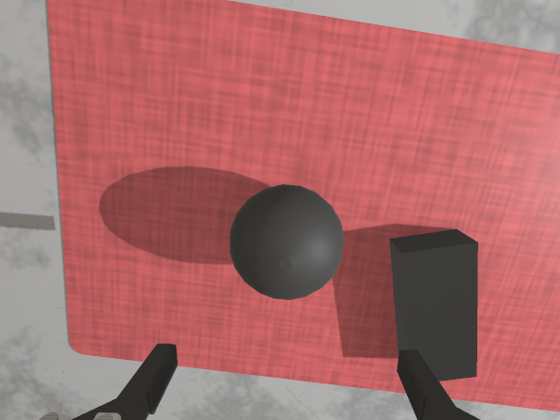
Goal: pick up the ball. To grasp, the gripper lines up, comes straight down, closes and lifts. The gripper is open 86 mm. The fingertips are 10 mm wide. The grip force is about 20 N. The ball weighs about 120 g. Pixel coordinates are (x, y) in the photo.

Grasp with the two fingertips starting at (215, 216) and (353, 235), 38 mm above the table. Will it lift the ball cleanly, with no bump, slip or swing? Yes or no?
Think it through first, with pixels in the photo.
Way in: clear.
The fingers overlap it by 33 mm from their tips.
Width at the pads: 70 mm
Once gripped, the pads press on it about 15° from head-on.
Weight: about 120 g
Center of mass: (286, 241), 11 mm horizontally from the middle of where it's gripped
The pads can hold that.
Answer: Yes
